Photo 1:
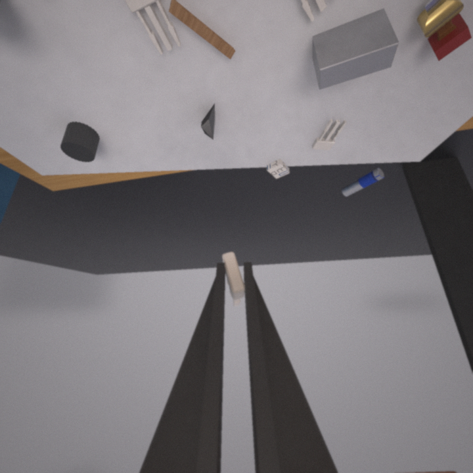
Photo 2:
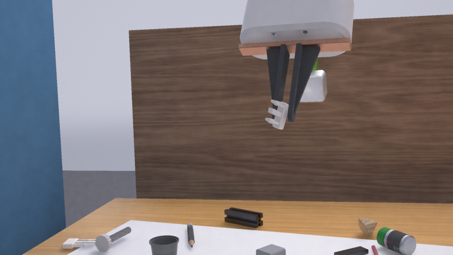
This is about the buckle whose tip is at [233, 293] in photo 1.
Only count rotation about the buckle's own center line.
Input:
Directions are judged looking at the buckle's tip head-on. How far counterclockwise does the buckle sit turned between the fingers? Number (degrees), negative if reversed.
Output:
-15
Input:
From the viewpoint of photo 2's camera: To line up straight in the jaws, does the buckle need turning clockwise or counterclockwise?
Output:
Counterclockwise
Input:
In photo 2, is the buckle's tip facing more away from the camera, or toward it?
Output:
Toward
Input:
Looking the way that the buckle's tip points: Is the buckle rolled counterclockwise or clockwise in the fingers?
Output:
Counterclockwise
